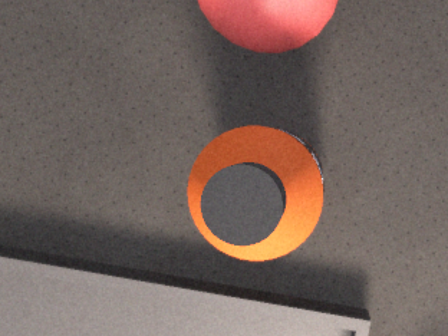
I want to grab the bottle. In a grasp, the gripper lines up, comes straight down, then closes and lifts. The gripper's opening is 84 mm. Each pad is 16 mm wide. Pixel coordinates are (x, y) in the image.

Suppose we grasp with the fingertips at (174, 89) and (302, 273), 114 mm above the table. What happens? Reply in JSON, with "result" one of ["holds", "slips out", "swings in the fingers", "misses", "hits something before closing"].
{"result": "holds"}
